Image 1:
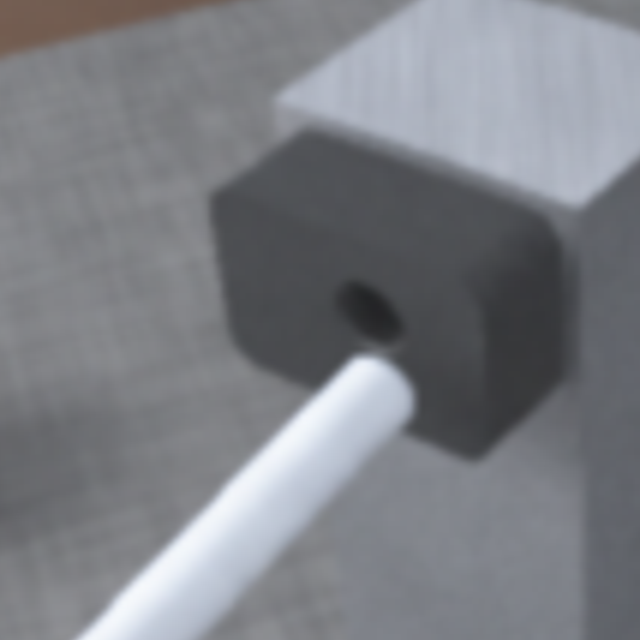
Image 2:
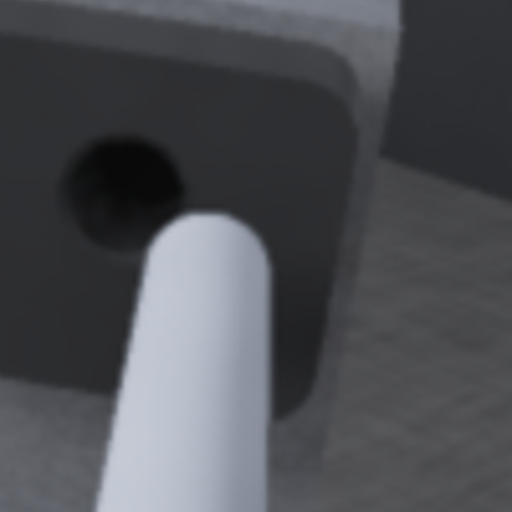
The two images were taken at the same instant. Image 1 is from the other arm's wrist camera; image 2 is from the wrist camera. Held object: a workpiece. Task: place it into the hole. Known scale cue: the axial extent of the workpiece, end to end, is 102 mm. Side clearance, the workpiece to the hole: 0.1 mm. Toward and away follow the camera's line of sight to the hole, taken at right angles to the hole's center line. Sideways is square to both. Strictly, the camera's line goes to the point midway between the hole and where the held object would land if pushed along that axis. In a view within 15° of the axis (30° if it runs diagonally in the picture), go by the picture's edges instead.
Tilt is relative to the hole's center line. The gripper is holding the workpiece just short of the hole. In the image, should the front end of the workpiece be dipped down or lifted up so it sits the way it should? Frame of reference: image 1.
down
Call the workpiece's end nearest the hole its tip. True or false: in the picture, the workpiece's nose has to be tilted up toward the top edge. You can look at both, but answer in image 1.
False
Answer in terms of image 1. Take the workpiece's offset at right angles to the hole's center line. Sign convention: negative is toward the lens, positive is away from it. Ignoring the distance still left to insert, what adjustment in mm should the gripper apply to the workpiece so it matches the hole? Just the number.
3.7
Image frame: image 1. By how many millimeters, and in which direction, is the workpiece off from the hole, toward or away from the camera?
3.7 mm toward the camera
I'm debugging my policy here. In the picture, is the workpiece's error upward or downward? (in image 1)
Downward
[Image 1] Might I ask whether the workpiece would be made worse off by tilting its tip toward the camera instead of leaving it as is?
No
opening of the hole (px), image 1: (369, 319)
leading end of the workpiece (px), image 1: (381, 389)
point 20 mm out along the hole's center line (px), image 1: (276, 397)
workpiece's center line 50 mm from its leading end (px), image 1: (152, 629)
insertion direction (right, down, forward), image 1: [0.59, -0.62, 0.52]
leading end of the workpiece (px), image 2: (207, 272)
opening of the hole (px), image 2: (124, 199)
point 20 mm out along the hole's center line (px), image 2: (89, 264)
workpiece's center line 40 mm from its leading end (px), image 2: (186, 475)
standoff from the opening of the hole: 8.9 mm
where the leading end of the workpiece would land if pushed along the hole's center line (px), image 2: (217, 242)
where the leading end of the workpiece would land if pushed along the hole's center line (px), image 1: (420, 354)
